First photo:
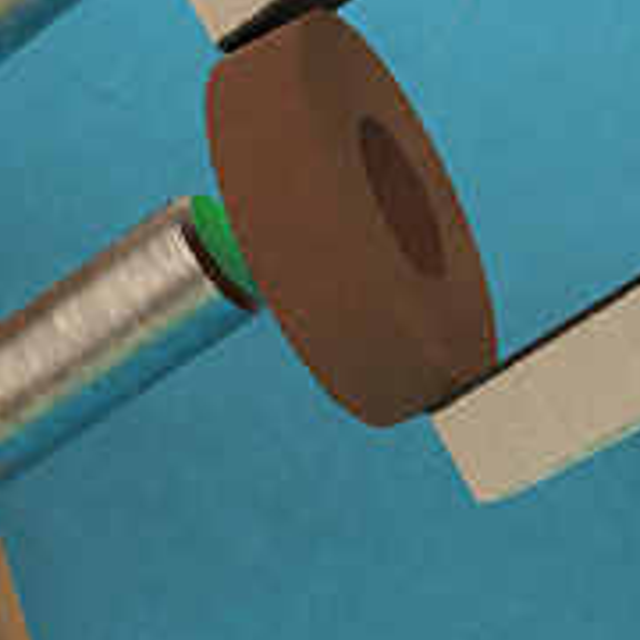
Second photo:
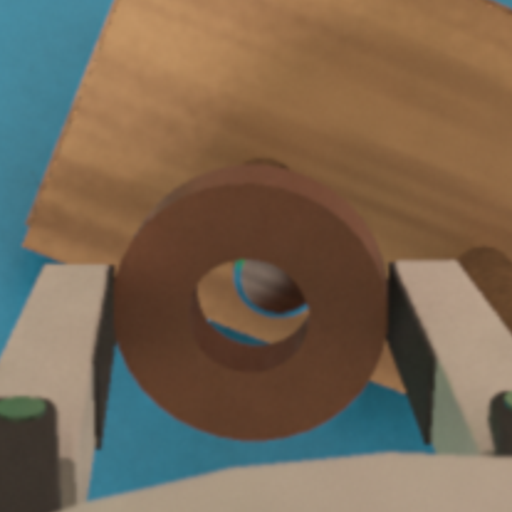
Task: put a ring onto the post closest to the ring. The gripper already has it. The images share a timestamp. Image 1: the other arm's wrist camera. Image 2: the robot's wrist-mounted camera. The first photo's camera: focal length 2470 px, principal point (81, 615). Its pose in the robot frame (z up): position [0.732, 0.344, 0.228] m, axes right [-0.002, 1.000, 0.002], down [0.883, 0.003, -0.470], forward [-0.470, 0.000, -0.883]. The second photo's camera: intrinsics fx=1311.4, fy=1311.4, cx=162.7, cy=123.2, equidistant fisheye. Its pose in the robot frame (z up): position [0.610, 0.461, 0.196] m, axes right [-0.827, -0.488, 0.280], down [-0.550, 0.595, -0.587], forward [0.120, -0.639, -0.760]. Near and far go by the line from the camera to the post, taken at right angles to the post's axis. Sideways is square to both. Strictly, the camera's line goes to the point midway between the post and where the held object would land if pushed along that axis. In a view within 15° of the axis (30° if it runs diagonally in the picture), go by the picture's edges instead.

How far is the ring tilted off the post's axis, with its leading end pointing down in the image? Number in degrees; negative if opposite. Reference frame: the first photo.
-9
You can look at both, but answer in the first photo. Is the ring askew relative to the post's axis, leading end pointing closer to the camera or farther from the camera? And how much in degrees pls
0 deg
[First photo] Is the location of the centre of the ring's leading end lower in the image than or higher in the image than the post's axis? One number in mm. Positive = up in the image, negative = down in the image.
-3.6
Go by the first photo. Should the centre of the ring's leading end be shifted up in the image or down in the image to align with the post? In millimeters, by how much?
up, 3.6 mm
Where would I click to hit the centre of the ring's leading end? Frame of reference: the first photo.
(309, 243)
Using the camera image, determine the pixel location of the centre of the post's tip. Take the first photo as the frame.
(230, 246)
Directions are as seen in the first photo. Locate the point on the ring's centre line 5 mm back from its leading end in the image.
(361, 218)
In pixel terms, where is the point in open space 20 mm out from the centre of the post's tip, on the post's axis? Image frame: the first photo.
(422, 111)
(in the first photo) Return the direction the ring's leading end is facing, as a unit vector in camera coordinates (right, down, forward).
[-0.83, 0.35, 0.44]
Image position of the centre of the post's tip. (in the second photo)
(280, 276)
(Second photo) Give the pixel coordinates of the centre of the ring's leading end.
(255, 291)
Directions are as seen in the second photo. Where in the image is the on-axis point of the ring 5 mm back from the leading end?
(251, 306)
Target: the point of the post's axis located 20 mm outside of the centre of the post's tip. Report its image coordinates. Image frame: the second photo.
(292, 328)
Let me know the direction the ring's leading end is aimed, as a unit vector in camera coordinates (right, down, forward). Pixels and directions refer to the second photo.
[0.16, -0.23, 0.96]
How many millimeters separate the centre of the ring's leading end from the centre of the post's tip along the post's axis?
6.2 mm
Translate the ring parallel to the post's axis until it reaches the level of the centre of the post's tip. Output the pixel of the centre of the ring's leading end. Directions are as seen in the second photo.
(252, 277)
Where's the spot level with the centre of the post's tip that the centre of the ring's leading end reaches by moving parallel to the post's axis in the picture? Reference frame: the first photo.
(251, 282)
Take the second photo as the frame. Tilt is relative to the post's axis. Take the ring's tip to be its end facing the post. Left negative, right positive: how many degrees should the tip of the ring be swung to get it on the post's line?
-9°
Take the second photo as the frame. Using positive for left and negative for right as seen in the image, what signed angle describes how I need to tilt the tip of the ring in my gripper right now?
9°
